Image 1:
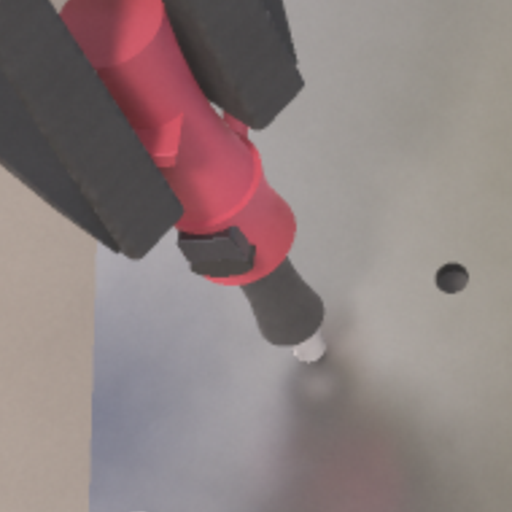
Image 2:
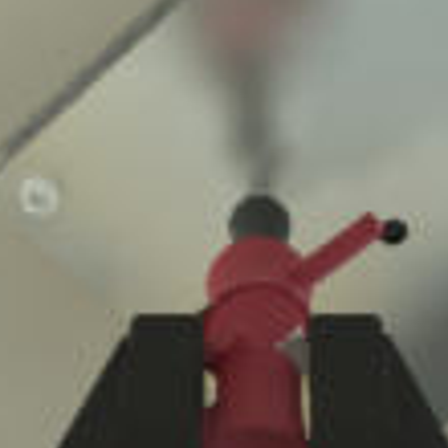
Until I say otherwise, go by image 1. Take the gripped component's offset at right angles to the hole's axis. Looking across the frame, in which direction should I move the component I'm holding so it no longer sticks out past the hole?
To the right.
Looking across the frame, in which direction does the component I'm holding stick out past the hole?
To the left.
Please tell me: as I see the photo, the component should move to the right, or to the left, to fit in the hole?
To the right
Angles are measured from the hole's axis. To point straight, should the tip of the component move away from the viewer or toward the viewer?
away
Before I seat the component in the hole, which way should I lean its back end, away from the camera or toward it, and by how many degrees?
Toward the camera, by 6 degrees.
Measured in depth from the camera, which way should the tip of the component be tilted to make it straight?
Away from the camera
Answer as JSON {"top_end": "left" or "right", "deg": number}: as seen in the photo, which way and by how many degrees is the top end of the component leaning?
{"top_end": "left", "deg": 6}
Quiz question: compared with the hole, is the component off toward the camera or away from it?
Toward it
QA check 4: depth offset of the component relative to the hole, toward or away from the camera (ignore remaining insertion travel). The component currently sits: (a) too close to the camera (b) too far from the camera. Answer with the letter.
a
